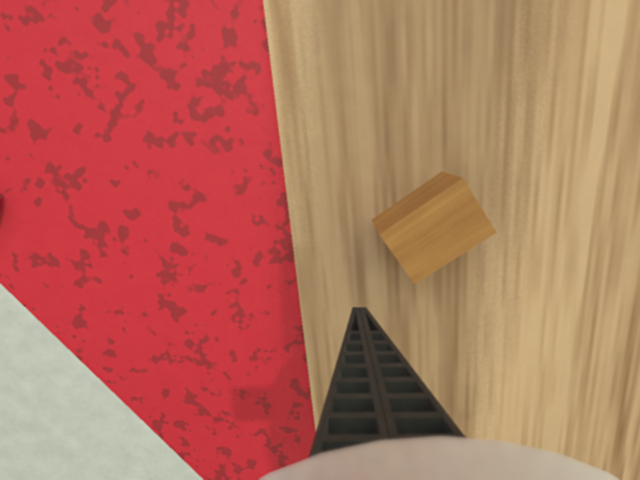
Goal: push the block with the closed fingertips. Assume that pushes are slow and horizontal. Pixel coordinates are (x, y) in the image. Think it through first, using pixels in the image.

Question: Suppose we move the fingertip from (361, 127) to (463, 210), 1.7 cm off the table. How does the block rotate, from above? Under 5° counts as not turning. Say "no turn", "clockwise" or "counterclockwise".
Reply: Center of mass: (428, 225)
Looking along the push, its line passes 1.2 cm left of the center of mass.
Pushing on the left turns it clockwise.
Answer: clockwise
